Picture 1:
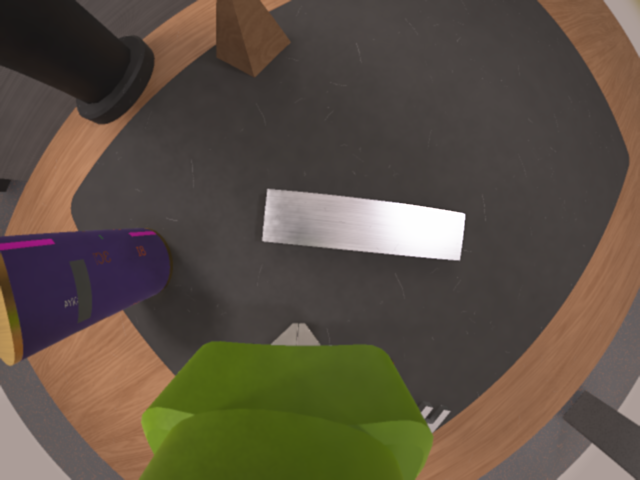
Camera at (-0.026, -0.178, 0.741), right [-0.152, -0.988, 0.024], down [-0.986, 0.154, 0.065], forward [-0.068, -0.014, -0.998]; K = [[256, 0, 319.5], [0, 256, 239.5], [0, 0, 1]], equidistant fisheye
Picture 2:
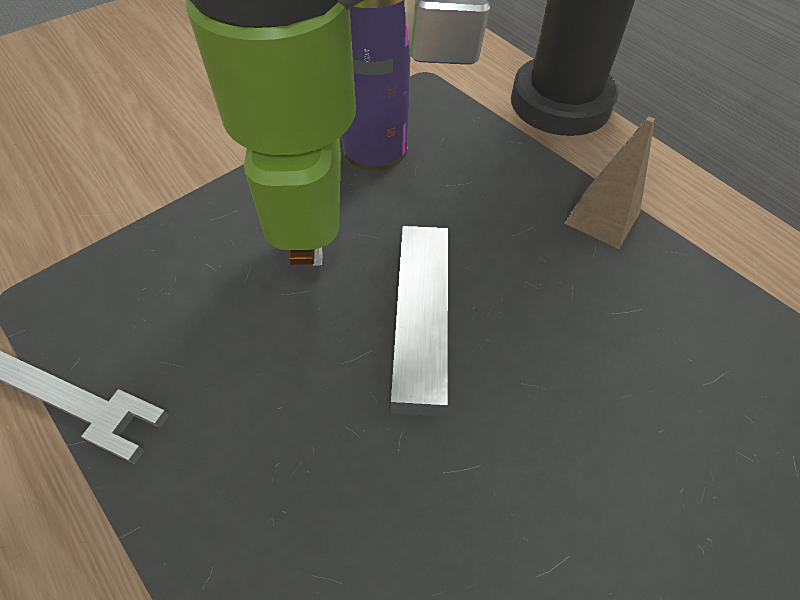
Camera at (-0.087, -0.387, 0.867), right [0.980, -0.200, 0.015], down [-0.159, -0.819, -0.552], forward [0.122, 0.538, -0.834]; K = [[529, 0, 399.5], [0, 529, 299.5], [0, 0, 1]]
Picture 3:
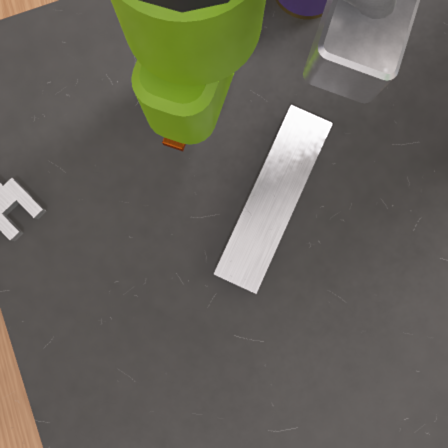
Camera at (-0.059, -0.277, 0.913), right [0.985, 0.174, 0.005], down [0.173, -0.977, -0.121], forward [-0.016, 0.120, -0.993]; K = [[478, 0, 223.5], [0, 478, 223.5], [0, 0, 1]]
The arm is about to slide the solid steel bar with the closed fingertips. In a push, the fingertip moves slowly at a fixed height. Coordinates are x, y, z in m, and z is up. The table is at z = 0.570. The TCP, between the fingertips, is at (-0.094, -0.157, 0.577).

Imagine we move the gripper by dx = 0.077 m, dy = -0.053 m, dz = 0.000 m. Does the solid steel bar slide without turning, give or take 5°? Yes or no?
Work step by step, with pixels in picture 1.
The push goes from (299, 327) to (360, 201).
In picture 1, it goes mostly up.
The center of mass is at (369, 225).
The push's line passes left of the center of mass.
Pushing up, left of the center of mass, turns it clockwise.
Answer: No
